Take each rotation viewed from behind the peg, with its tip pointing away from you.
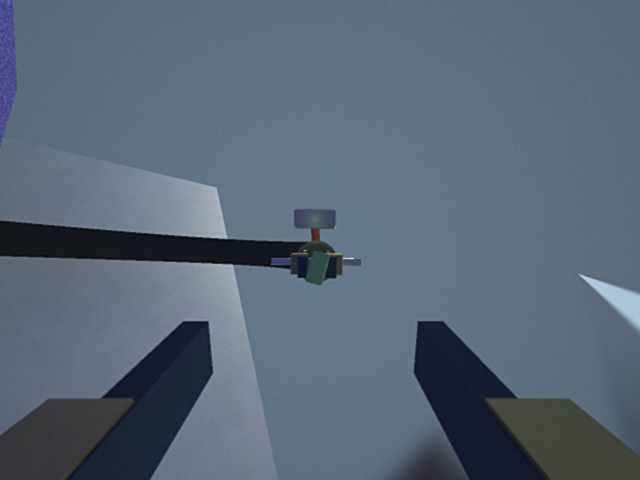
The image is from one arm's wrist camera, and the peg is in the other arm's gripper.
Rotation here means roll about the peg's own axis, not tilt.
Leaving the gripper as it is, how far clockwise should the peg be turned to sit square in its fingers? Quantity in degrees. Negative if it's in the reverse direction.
16
